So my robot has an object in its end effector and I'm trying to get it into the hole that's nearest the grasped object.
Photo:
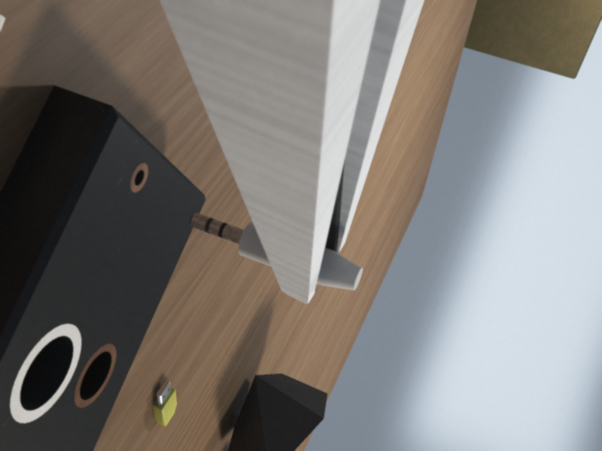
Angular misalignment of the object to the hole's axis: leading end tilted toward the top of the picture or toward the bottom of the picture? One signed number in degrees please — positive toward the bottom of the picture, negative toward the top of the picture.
1

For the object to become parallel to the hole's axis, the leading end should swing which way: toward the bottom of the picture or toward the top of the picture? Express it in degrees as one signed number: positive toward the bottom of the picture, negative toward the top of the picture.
-1

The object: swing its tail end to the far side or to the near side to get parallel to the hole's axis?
far side

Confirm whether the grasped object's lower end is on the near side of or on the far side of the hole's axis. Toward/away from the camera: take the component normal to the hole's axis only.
near side

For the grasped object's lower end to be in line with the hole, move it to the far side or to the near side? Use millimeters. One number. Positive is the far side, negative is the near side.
4

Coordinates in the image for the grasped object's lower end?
(192, 219)

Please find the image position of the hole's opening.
(139, 177)

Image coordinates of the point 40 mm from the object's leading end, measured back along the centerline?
(354, 277)

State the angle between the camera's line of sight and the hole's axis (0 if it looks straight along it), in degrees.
63 deg

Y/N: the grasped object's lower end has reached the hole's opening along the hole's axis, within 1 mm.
no

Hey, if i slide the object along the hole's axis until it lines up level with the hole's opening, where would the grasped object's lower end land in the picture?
(124, 193)
